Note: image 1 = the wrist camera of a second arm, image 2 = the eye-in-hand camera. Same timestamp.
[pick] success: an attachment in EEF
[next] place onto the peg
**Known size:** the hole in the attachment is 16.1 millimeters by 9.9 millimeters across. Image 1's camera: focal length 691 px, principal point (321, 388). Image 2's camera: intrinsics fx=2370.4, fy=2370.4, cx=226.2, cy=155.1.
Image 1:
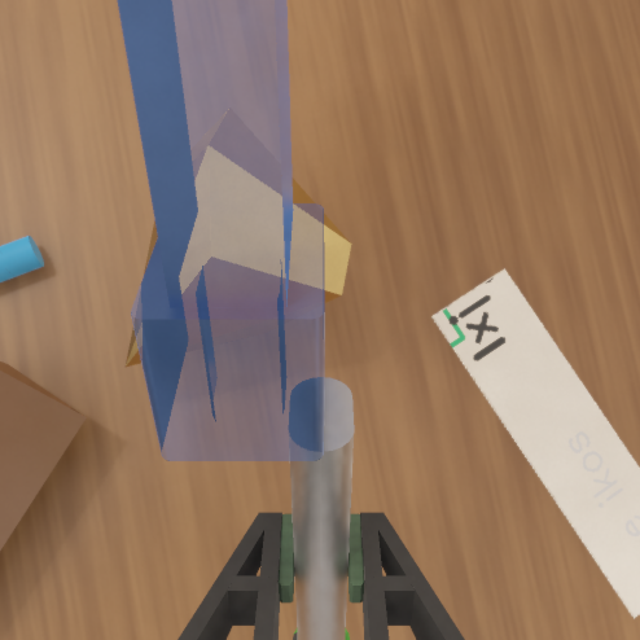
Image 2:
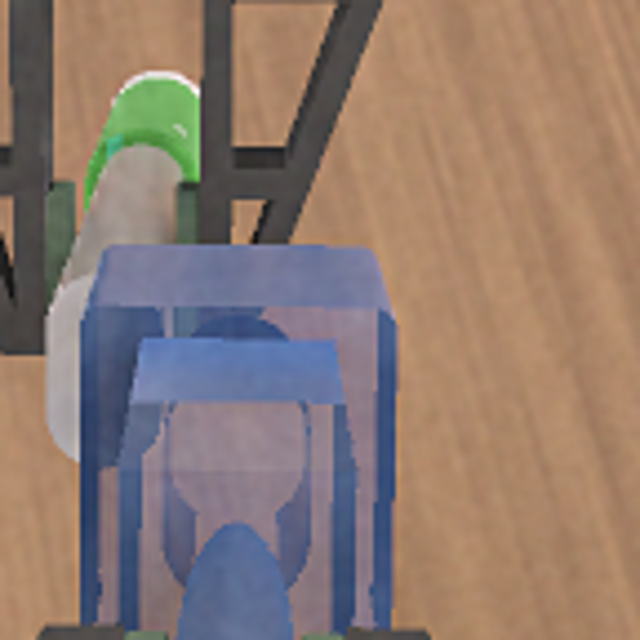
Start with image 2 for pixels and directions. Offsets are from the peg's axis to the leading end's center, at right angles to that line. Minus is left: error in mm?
9.8 mm
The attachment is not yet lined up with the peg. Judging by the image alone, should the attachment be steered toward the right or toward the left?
Toward the left
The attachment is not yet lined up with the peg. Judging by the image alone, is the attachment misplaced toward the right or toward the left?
Toward the right
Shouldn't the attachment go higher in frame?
Yes
